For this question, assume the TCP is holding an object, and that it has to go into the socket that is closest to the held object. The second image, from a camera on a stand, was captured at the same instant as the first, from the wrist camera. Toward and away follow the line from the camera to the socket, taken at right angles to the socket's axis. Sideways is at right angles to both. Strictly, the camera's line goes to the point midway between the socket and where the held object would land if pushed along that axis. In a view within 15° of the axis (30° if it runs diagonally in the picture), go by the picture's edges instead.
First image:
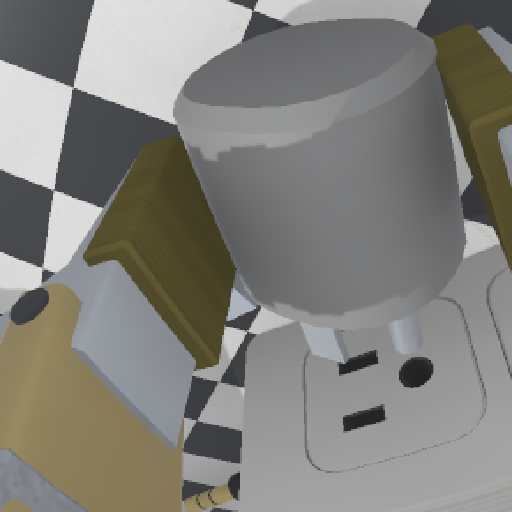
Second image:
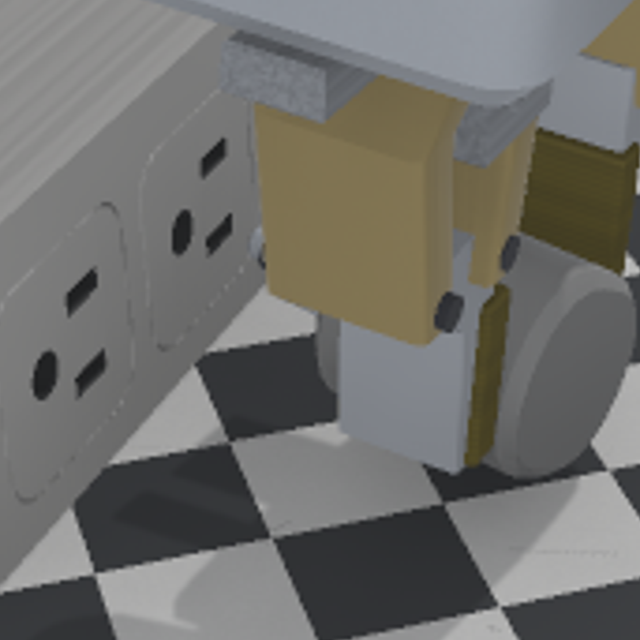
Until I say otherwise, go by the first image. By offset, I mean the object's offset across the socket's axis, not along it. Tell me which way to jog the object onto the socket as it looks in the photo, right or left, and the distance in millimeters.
Left, 4 millimeters
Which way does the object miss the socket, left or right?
right
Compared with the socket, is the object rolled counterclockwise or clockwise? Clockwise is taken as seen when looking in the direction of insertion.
Clockwise
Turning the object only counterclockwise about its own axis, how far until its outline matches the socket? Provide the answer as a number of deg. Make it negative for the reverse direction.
32
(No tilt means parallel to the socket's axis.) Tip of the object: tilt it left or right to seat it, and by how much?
Right by 14°
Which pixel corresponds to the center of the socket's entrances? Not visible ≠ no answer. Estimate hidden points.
[386, 381]
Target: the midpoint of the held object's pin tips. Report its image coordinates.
[376, 336]
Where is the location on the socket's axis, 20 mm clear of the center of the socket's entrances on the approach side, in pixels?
[337, 326]
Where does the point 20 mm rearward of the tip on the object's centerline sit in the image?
[350, 247]
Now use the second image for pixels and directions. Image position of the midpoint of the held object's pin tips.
[278, 244]
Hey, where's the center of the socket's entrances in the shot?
[200, 213]
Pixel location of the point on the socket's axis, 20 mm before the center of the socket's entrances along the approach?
[329, 237]
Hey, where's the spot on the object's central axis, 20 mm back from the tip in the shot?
[394, 297]
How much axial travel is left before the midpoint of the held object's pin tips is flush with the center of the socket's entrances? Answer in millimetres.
14 mm
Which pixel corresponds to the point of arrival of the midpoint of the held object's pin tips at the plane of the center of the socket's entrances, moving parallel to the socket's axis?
[187, 227]
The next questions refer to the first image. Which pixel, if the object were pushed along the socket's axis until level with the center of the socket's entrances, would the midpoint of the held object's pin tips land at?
[407, 374]
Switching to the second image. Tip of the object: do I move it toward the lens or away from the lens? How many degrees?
Toward the lens, 8°
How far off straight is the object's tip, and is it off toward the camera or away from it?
8°, away from the camera
